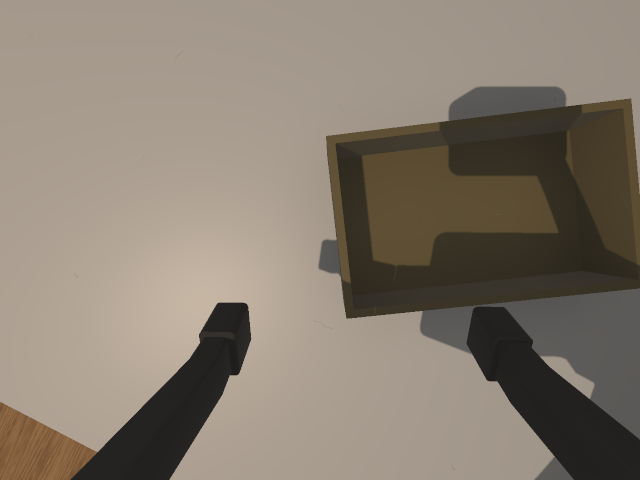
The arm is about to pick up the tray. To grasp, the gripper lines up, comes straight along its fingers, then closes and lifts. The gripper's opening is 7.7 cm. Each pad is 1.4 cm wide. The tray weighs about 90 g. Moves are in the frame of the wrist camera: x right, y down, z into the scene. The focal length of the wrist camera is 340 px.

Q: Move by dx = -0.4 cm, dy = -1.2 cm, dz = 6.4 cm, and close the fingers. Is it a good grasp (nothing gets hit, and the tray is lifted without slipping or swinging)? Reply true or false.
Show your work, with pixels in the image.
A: Open fingertips: (267, 271) and (409, 272)
Their height above the table: 1.7 cm
Way in: a finger hits the tray at (421, 310).
Answer: false
